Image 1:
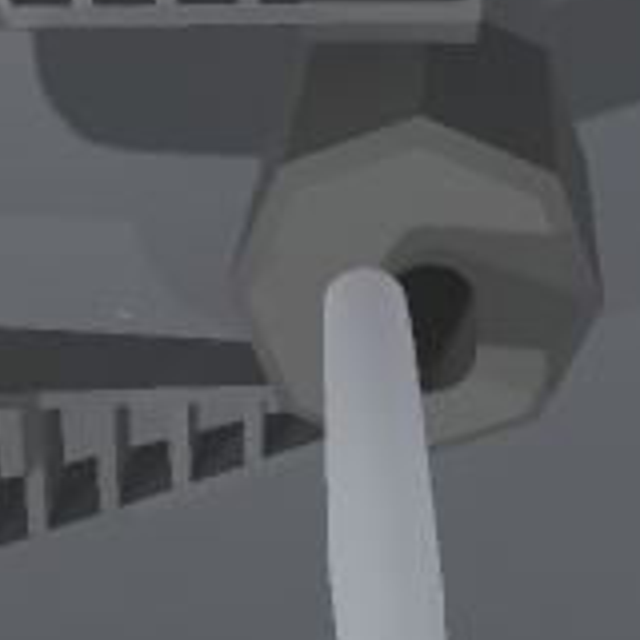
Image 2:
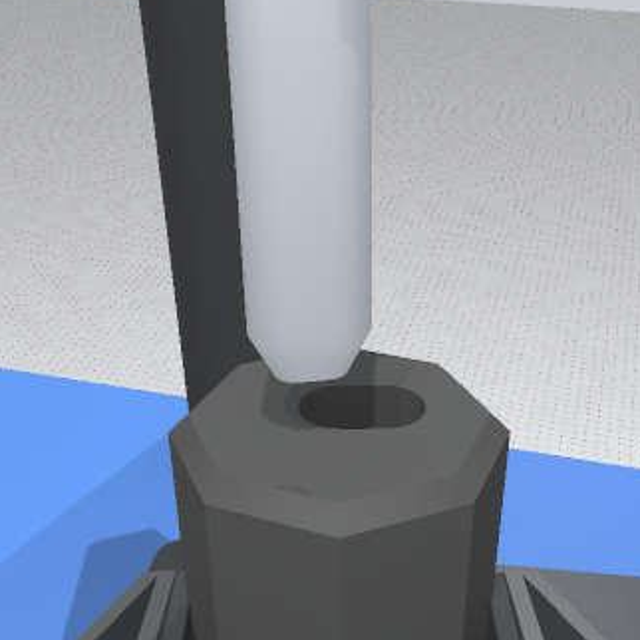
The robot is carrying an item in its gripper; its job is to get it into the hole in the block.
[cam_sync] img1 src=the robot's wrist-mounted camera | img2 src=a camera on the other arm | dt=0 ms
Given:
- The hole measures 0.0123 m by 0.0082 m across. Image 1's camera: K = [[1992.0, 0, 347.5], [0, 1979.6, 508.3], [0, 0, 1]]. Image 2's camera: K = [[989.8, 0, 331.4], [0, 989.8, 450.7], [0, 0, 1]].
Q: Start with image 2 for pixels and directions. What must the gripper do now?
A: Tilt the item's rear end 5° to the near side, pivoting on its leading end. Turn it 11° clockwise, as seen from its rear end. Shift the item 5 mm right and 5 mm to the far side. Then guide it straight in.

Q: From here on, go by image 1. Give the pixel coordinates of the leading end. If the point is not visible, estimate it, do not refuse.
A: (367, 309)

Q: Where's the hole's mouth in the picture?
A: (430, 329)

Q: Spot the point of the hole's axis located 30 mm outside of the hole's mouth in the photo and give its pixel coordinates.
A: (419, 501)

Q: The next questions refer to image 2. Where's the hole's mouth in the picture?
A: (361, 406)

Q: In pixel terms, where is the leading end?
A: (311, 371)

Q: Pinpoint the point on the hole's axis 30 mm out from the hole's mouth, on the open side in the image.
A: (365, 80)

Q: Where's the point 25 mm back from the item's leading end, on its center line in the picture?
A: (300, 69)

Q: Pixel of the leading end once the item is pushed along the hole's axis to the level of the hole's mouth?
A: (312, 435)

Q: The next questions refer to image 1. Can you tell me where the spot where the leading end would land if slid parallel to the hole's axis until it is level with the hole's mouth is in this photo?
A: (371, 278)

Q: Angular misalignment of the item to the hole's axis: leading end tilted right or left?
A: left

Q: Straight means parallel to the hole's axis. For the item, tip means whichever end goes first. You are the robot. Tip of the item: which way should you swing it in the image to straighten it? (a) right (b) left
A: a

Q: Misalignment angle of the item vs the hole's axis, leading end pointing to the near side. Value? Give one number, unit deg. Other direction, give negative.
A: -1
